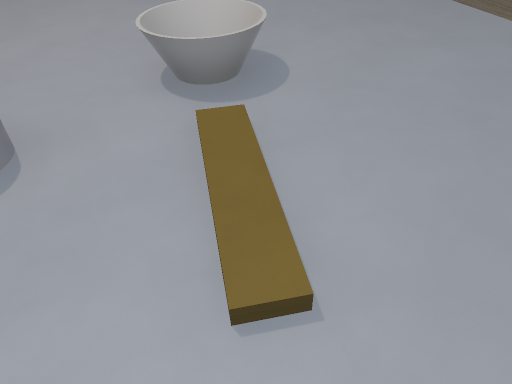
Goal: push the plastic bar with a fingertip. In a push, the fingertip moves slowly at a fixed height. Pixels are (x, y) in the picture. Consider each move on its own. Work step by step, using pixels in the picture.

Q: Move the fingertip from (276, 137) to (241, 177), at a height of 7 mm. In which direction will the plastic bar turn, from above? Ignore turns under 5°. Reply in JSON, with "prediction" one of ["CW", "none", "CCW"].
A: Center of mass: (239, 185)
Looking along the push, its line passes 2 mm right of the center of mass.
The fingertip meets that side 51° from head-on, so it slides along it, and the force ends up right of the center of mass.
That turns it counterclockwise.
Answer: {"prediction": "CCW"}

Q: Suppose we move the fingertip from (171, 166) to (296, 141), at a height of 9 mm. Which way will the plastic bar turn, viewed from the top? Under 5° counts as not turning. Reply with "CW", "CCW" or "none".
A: Center of mass: (239, 185)
Looking along the push, its line passes 30 mm left of the center of mass.
Pushing on the left turns it clockwise.
Answer: CW

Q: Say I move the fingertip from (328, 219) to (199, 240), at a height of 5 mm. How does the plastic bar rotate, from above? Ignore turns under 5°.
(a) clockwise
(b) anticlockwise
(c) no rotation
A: Center of mass: (239, 185)
Looking along the push, its line passes 39 mm left of the center of mass.
Pushing on the left turns it clockwise.
Answer: a

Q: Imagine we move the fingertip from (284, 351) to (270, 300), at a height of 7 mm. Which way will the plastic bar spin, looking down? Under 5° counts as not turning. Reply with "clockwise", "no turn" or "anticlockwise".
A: Center of mass: (239, 185)
The line of the push goes through the center of mass.
That leaves almost no lever to turn it.
Answer: no turn

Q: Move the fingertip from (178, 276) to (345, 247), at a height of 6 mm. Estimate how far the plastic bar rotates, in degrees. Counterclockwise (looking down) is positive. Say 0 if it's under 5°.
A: Center of mass: (239, 185)
Looking along the push, its line passes 61 mm right of the center of mass.
Pushing on the right turns it counterclockwise.
Answer: 36

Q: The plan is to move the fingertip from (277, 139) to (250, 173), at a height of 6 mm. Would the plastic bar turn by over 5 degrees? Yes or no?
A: Center of mass: (239, 185)
The line of the push goes through the center of mass.
The fingertip meets that side 53° from head-on, so it slides along it, and the force ends up right of the center of mass.
That turns it counterclockwise.
Answer: Yes

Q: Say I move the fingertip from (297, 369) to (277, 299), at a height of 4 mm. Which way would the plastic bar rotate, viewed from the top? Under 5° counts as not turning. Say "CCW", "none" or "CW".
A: Center of mass: (239, 185)
Looking along the push, its line passes 4 mm right of the center of mass.
That leaves almost no lever to turn it.
Answer: none
